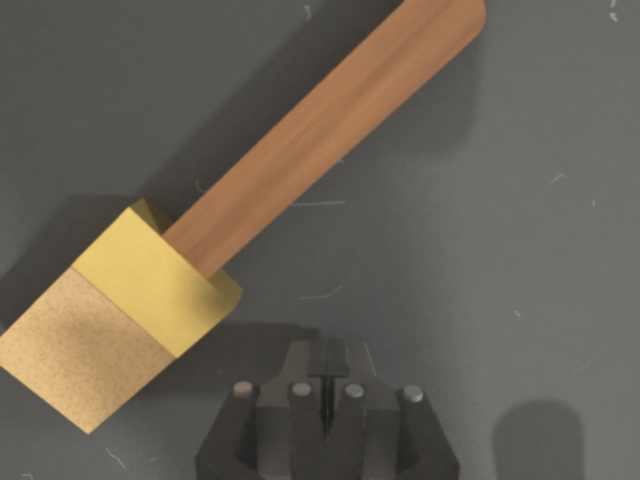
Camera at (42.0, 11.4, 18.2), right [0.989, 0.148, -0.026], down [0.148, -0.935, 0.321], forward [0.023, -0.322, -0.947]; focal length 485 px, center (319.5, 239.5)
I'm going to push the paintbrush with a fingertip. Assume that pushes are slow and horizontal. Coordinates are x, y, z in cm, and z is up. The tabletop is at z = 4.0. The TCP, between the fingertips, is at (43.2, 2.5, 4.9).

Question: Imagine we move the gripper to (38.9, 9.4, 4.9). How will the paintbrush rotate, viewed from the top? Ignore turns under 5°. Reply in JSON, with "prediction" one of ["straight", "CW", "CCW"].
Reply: {"prediction": "CCW"}
